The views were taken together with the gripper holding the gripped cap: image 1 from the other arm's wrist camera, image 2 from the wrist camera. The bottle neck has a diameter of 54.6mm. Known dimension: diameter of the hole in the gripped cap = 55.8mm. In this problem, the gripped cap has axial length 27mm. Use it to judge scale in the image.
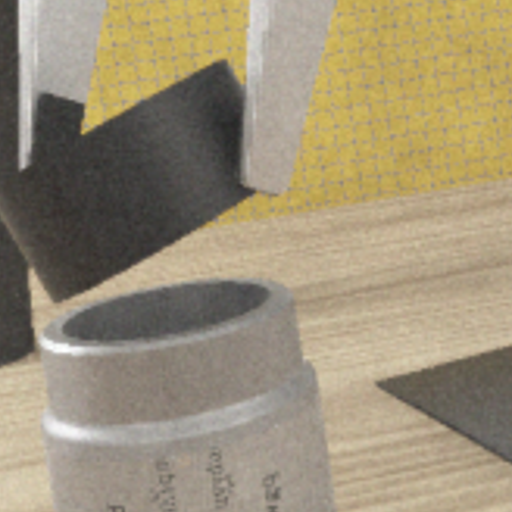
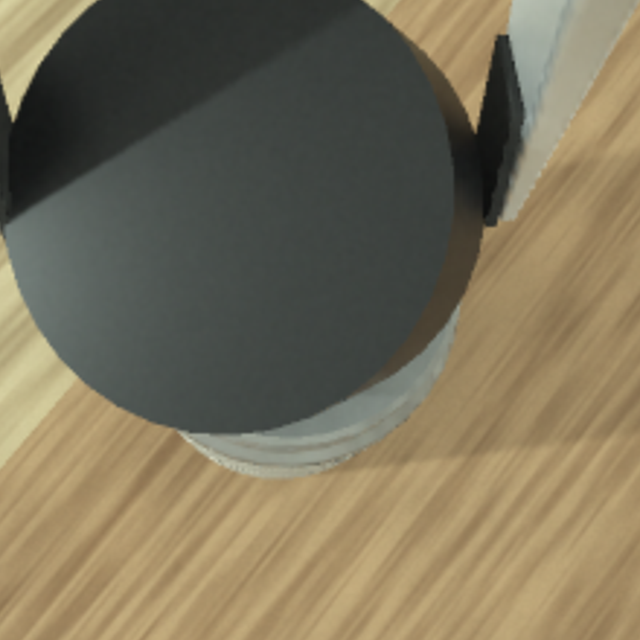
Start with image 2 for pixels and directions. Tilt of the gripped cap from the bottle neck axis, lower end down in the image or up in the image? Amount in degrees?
Up, 12°
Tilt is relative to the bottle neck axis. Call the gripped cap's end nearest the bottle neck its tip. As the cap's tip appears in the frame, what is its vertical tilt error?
Tip tilted up
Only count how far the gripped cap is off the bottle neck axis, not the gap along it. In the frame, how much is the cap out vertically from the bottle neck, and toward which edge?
6.2 mm, toward the top edge
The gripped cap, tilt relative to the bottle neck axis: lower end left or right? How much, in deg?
Right, 18°
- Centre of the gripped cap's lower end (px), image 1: (172, 233)
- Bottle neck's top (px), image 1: (167, 309)
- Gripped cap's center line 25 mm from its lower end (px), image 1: (114, 133)
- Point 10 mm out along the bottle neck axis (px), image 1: (160, 264)
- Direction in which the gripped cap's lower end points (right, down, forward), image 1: [0.49, 0.87, 0.08]
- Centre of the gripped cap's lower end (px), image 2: (280, 201)
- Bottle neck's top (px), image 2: (288, 265)
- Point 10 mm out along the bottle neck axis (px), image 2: (289, 251)
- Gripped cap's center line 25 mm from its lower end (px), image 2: (220, 193)
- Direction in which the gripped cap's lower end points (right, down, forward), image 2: [0.31, 0.04, 0.95]
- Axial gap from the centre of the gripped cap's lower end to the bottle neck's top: 15.3 mm
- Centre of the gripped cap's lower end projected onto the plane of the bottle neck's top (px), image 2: (279, 226)
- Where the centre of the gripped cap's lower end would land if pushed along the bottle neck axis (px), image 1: (183, 301)
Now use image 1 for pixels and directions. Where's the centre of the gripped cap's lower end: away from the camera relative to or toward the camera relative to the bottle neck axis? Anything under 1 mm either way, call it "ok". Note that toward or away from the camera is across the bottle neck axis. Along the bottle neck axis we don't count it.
Away
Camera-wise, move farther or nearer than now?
Nearer
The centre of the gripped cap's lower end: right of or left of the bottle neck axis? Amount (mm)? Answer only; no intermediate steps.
Right, 3.6 mm
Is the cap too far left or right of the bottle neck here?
right
